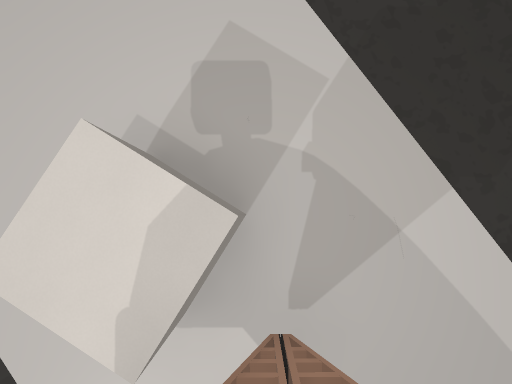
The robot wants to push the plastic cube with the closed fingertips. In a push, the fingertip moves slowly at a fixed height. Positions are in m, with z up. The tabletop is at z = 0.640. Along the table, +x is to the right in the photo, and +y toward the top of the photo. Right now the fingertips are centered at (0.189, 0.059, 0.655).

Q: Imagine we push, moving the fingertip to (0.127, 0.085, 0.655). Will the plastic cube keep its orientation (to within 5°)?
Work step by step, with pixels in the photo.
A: The push goes from (280, 343) to (155, 288).
In the photo, it goes mostly left.
The center of mass is at (144, 238). Projected to the push's height, it's at (158, 235).
The push's line passes below the center of mass.
Pushing left, below the center of mass, turns it clockwise.
Answer: No.

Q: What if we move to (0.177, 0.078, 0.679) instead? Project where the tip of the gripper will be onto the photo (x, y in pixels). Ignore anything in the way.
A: (257, 322)

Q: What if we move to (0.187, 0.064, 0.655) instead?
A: (278, 334)
